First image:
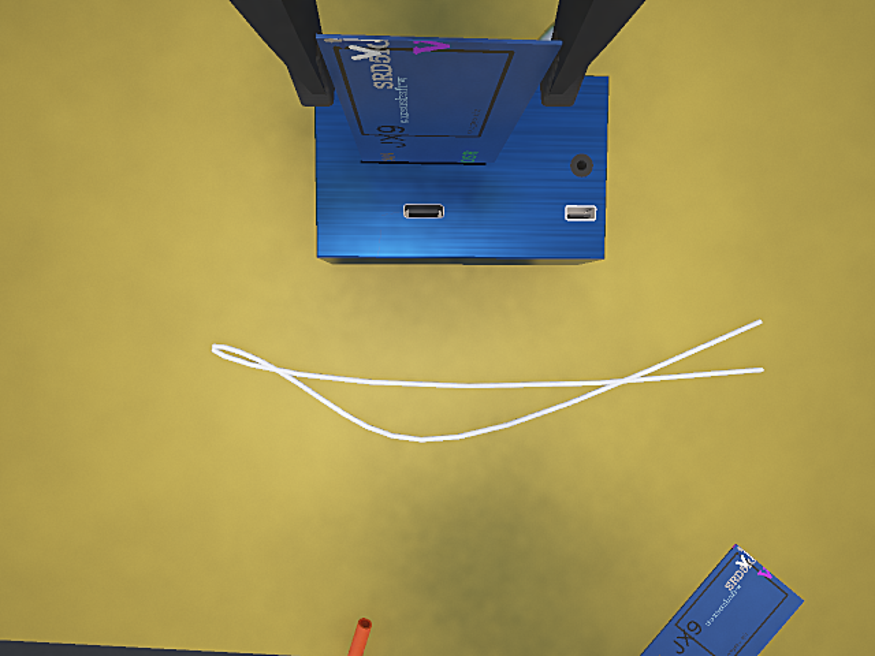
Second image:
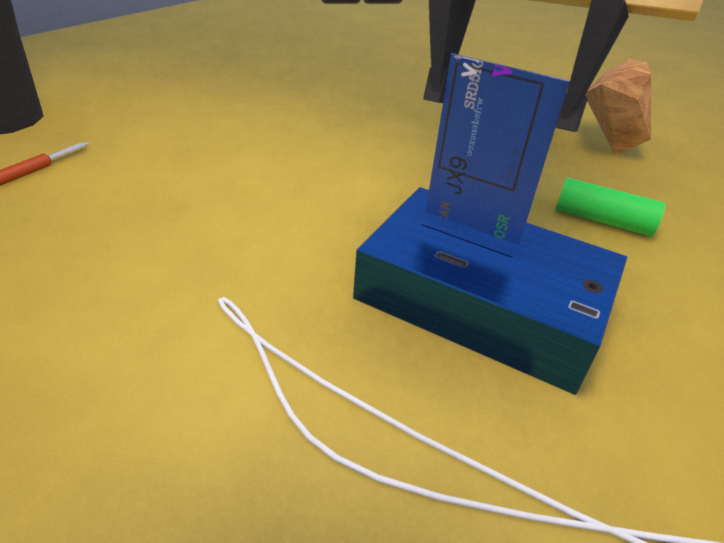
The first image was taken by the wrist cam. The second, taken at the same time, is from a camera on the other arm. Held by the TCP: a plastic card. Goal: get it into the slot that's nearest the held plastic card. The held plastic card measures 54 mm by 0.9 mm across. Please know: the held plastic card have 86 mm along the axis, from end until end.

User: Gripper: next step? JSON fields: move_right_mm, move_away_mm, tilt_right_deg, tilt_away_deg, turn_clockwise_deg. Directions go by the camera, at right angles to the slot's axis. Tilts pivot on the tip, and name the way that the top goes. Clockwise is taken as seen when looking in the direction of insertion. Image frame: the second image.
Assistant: {"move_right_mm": -1.3, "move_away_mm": 2.7, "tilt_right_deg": 0, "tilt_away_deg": 0, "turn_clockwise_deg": 0}
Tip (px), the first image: (428, 160)
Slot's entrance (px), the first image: (423, 162)
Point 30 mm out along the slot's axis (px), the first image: (425, 137)
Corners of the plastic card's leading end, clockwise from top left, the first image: (365, 158), (490, 160), (490, 162), (365, 161)
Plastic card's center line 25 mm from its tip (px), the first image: (430, 139)
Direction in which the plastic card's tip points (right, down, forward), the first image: [-0.05, -0.06, 1.00]
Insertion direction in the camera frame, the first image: [-0.05, -0.06, 1.00]
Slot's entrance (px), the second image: (465, 240)
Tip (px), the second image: (470, 227)
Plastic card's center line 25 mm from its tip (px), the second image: (480, 187)
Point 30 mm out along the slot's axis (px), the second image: (476, 193)
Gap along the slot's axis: 10.7 mm
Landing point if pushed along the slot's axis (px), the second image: (467, 243)
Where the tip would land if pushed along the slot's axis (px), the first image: (428, 168)
